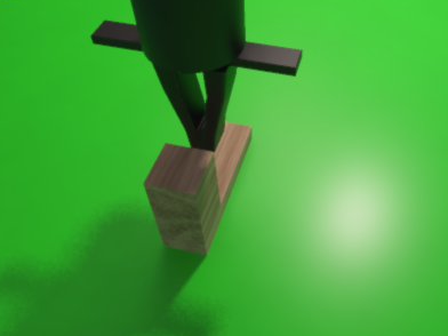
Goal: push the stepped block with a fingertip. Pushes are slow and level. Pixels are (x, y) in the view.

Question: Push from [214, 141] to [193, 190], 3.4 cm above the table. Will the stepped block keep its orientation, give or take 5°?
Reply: Yes
